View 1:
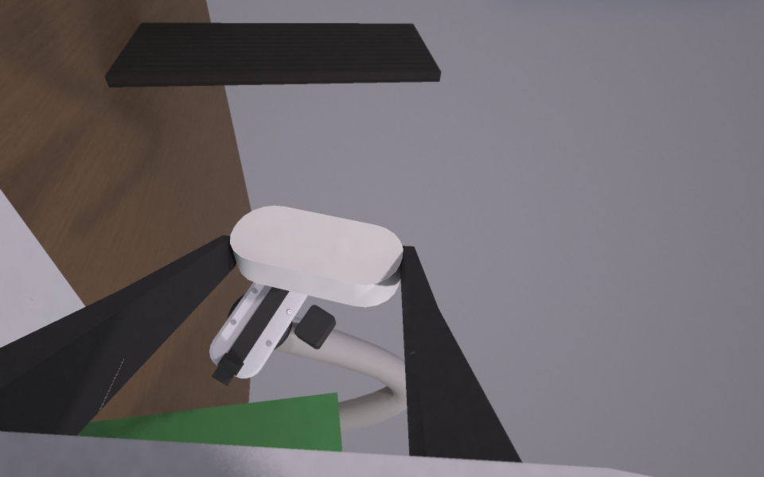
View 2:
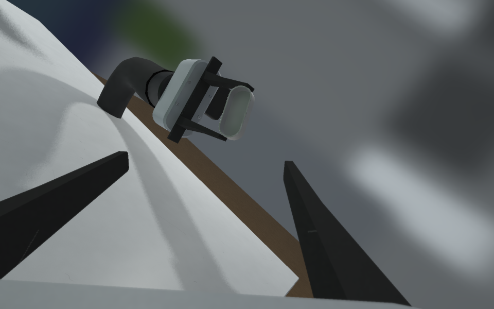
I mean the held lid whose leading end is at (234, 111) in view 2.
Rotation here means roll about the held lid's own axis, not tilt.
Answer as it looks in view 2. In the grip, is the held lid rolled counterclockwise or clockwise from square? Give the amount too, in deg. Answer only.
12 degrees counterclockwise
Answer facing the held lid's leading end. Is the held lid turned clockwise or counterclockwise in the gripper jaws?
counterclockwise
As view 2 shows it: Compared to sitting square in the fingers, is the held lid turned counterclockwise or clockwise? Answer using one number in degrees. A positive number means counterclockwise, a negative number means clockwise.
12
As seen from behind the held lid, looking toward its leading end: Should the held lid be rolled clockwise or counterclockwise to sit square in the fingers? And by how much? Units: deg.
12 degrees counterclockwise
